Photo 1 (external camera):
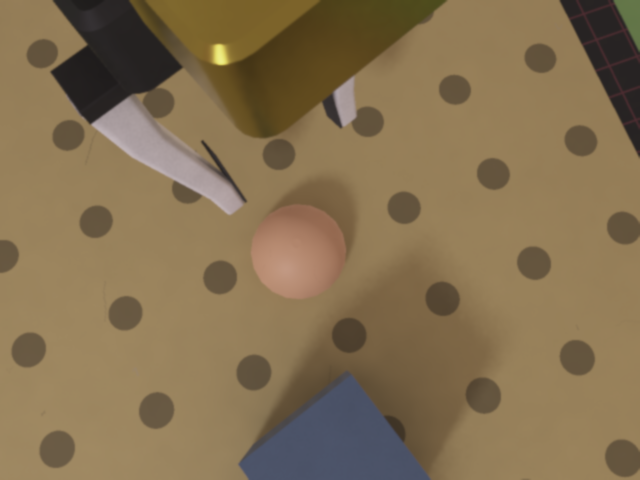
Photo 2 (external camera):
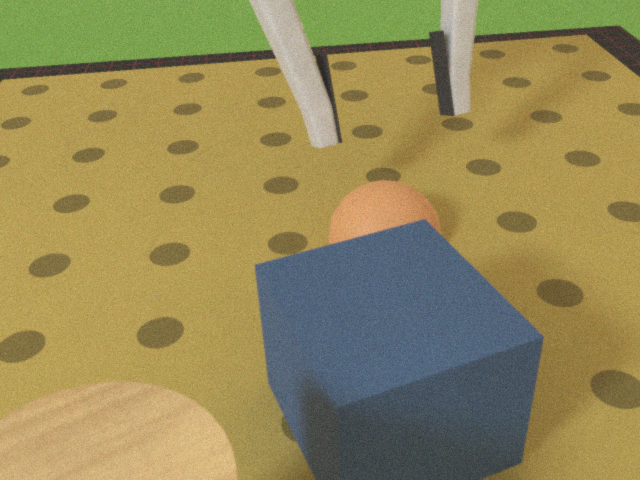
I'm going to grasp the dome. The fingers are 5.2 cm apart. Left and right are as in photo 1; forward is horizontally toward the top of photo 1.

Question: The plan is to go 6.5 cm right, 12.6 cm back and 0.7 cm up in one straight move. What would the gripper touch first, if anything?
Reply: The block
